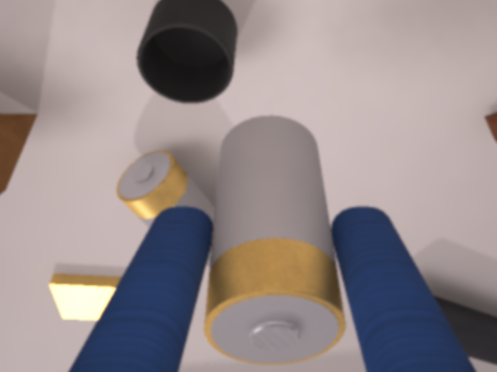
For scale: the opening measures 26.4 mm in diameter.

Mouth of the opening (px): (185, 66)
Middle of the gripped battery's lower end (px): (269, 154)
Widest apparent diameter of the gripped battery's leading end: 98 px
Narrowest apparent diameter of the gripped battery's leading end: 74 px
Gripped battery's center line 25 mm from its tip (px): (271, 227)
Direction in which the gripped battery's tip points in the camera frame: [-0.03, -0.63, 0.78]
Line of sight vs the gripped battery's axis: 41 deg
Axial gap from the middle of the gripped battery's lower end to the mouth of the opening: 29.8 mm
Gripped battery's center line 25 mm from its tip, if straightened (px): (268, 231)
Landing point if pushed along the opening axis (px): (269, 86)
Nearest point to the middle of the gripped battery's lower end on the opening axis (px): (169, 133)
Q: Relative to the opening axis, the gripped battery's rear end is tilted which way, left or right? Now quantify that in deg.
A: 1 deg right
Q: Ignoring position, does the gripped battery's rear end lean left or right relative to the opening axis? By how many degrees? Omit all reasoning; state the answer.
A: 1 deg right
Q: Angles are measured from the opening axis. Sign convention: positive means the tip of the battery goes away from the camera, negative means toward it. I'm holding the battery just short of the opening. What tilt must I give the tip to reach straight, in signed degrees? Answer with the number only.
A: -4
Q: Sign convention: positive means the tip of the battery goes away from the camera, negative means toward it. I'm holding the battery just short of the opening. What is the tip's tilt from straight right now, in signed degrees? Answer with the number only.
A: 4
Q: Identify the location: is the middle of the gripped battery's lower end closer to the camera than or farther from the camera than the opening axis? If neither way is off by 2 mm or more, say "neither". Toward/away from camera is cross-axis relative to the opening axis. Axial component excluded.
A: Farther
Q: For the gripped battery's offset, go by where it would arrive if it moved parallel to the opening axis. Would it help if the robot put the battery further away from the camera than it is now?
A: No
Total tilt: 4 deg
